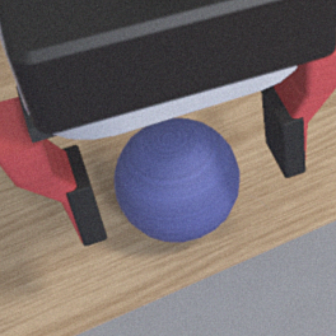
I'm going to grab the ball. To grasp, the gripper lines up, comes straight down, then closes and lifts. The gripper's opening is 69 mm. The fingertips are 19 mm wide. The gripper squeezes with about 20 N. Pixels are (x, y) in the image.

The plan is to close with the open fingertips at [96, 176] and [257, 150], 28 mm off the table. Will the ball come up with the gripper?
Yes
